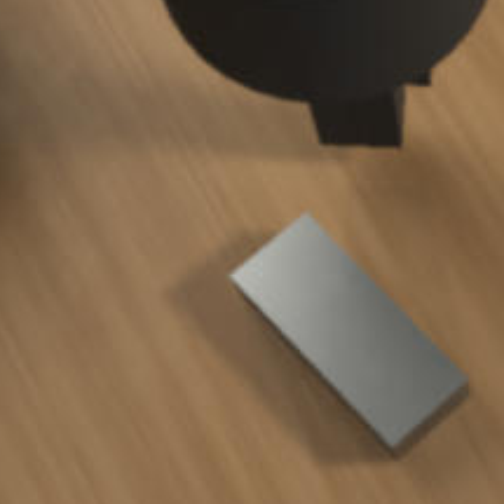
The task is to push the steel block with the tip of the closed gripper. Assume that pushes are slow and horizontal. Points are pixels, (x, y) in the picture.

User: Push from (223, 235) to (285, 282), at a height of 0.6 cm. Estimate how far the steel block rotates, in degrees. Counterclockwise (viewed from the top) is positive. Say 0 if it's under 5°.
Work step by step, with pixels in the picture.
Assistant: In the picture, it goes mostly right.
The center of mass is at (351, 336).
The push's line passes through the center of mass.
Pushing right, through the center of mass, slides it with almost no turn.
Answer: 0
